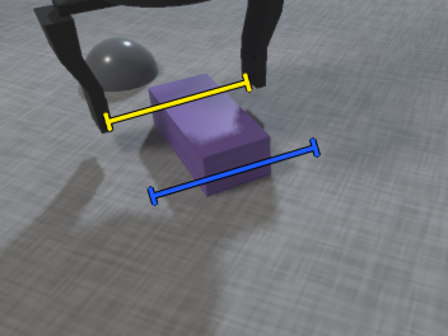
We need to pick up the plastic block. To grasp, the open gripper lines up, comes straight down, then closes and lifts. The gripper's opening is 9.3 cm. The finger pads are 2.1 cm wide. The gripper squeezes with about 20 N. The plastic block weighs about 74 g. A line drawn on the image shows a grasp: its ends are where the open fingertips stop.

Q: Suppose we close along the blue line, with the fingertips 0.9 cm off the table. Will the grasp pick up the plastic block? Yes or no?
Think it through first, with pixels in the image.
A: Open fingertips: (152, 196) and (314, 147)
Way in: clear.
The fingers overlap it by 1.6 cm from their tips.
Width at the pads: 3.8 cm
Once gripped, the pads press on it head-on.
Weight: about 74 g
Center of mass: (206, 129), 3.9 cm horizontally from the middle of where it's gripped
The pads can hold that.
Answer: Yes
